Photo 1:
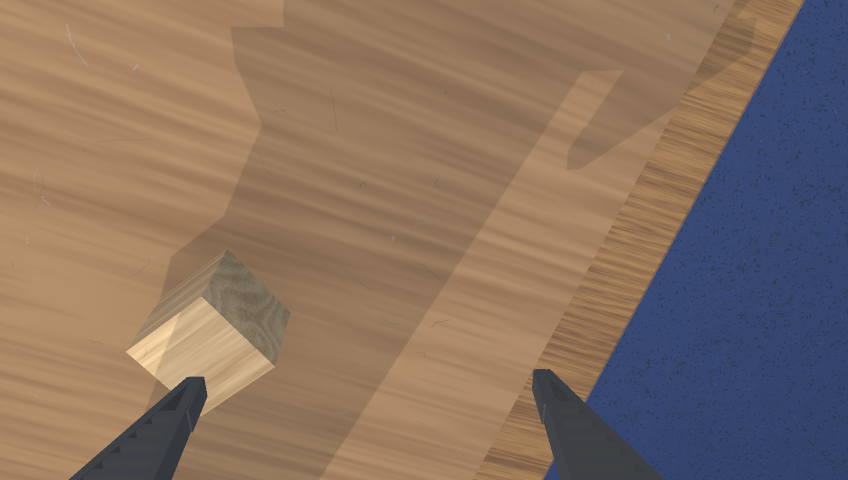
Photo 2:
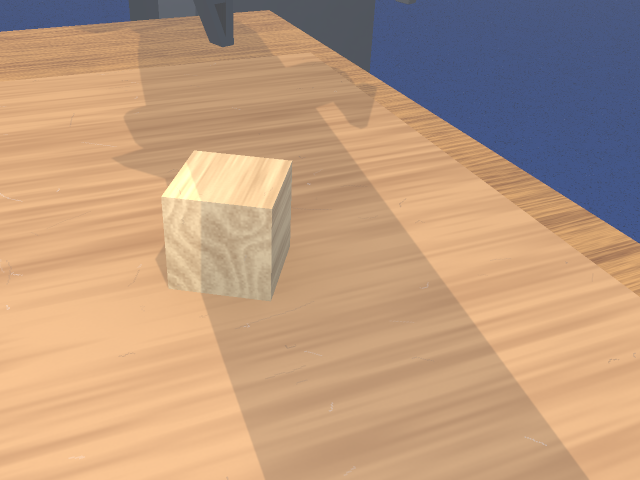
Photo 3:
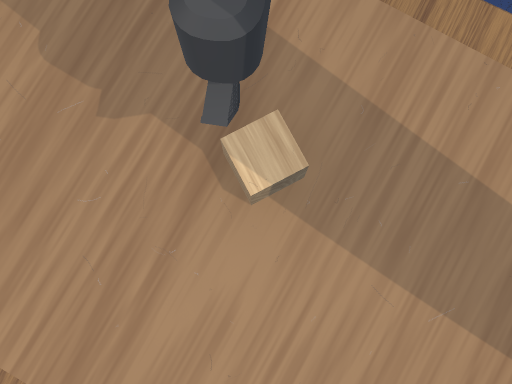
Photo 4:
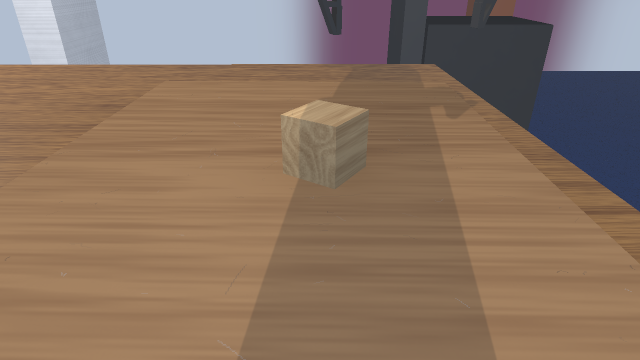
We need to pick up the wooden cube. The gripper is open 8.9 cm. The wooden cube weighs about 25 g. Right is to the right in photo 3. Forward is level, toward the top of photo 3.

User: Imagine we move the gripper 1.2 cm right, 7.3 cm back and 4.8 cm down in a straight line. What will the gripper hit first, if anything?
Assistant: Nothing
